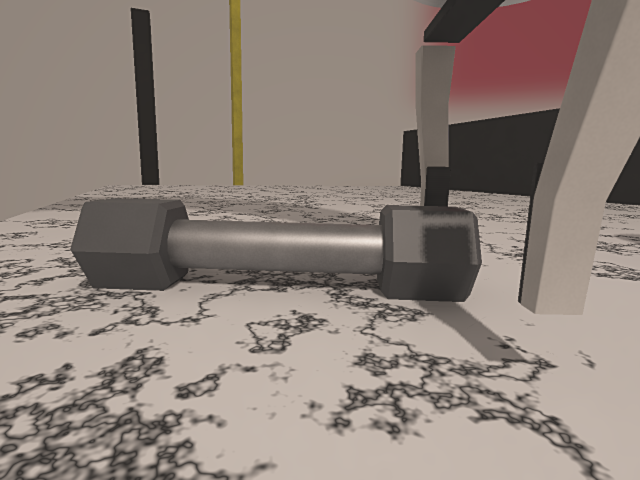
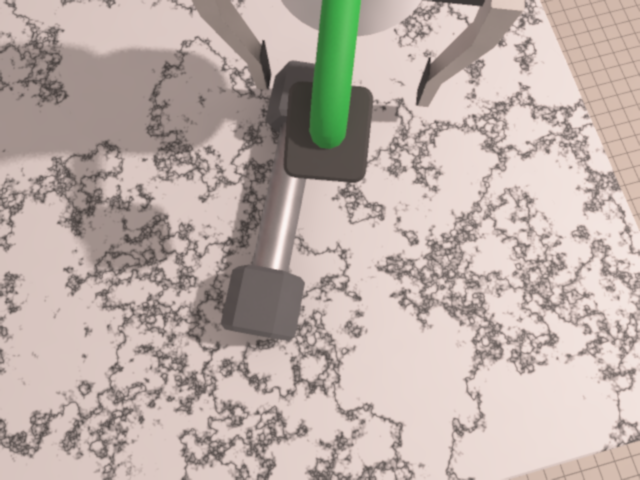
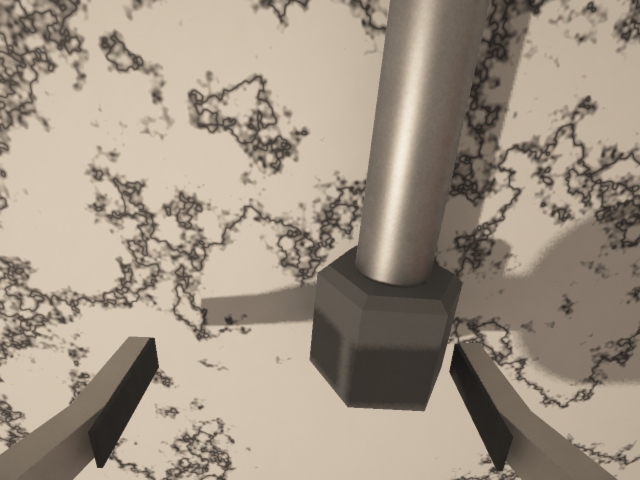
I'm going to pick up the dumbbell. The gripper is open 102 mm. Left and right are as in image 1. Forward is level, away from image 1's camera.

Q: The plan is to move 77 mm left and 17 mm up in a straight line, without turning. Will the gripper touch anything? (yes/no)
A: no
